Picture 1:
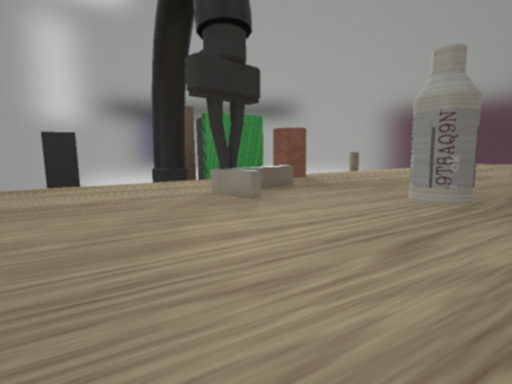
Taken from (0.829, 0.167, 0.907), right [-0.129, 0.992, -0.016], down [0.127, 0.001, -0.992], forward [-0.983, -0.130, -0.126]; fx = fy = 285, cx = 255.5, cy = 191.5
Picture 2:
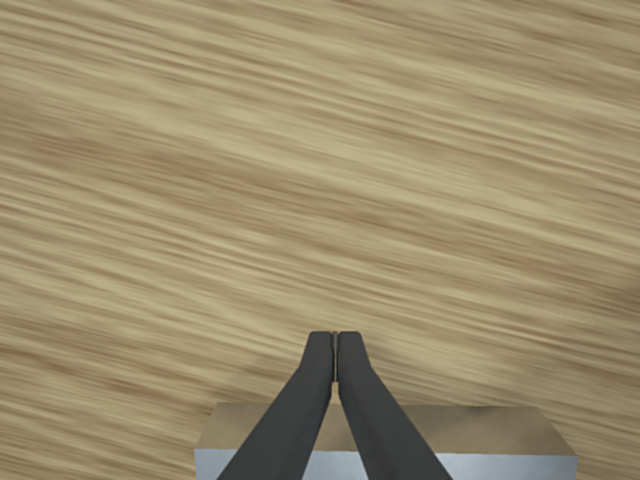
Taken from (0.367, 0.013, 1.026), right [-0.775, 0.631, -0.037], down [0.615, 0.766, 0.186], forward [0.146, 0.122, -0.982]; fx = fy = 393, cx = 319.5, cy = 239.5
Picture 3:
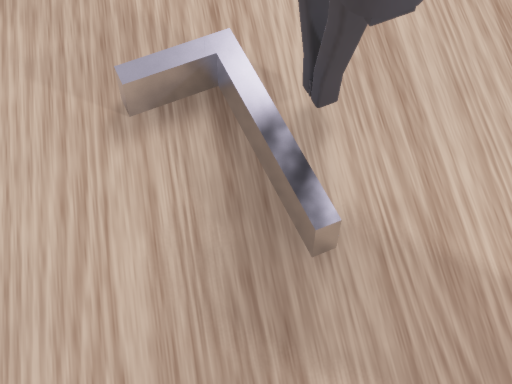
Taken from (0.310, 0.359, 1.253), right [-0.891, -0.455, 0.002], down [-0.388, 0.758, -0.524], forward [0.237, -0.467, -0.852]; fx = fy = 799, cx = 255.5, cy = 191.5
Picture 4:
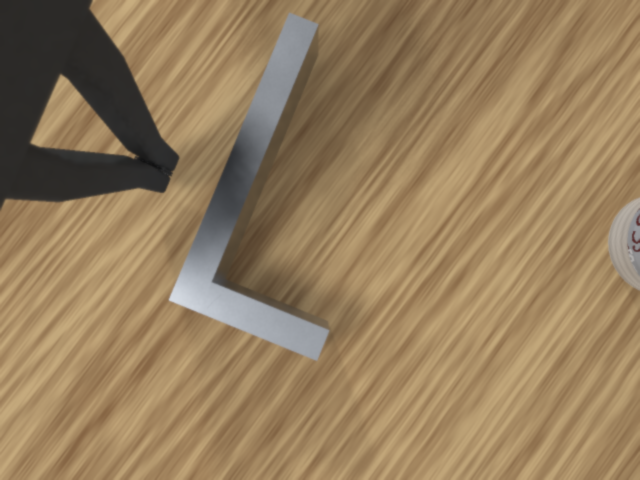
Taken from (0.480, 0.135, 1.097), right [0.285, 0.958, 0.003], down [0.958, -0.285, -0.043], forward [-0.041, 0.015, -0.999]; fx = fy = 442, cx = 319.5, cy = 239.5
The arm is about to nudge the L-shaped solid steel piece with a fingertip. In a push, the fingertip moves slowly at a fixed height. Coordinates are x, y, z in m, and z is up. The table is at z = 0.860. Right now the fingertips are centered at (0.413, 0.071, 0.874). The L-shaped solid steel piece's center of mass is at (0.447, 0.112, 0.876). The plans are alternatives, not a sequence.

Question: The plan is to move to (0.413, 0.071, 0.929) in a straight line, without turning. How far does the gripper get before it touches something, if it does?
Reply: All the way

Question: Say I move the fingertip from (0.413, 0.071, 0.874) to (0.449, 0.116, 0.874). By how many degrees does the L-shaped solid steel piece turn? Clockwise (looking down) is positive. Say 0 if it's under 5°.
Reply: 0

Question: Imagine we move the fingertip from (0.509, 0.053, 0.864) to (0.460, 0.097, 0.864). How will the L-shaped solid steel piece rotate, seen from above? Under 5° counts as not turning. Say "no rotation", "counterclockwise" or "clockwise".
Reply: no rotation
